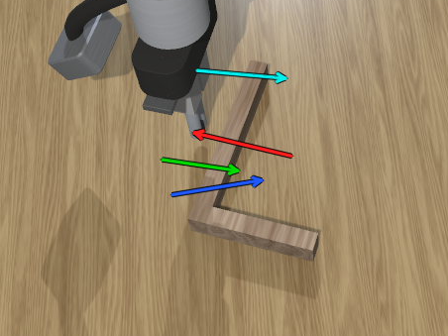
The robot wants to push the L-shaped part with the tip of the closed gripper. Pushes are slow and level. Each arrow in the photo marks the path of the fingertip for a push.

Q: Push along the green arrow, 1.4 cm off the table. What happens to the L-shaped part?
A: It slides along with almost no turn.
